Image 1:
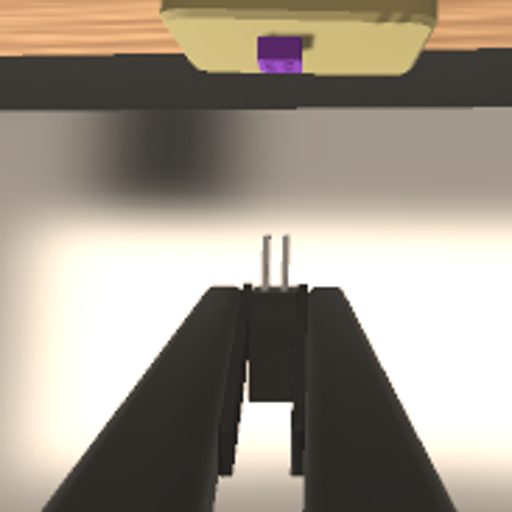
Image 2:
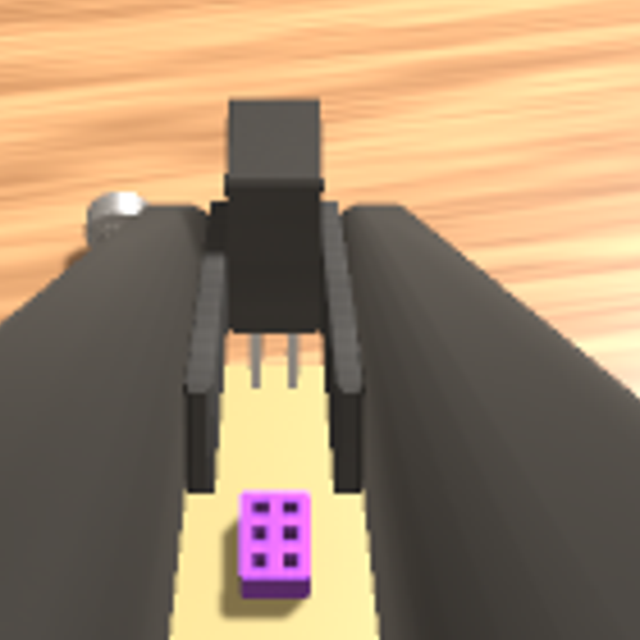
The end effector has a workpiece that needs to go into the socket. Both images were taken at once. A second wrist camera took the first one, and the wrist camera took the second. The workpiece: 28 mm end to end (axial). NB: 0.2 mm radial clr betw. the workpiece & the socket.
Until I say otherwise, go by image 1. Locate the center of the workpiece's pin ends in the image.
[276, 235]

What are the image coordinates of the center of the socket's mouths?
[280, 66]

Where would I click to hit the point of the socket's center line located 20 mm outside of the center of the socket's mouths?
[277, 173]

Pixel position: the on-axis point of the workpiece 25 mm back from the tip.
[272, 379]

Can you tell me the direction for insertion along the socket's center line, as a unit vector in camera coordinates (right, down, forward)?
[0.01, -0.98, 0.20]

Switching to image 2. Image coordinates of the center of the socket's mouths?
[275, 533]

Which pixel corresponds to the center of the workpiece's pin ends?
[274, 357]

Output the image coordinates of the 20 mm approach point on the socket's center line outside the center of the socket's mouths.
[275, 430]

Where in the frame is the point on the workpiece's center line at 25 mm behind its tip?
[274, 160]

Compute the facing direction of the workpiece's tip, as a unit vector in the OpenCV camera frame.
[0.00, 0.71, 0.70]

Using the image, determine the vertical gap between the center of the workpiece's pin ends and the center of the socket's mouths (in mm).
31.2 mm

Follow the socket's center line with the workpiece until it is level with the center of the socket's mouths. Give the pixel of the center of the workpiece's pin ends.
[274, 528]

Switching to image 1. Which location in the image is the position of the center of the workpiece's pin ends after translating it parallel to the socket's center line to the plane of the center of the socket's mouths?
[280, 67]
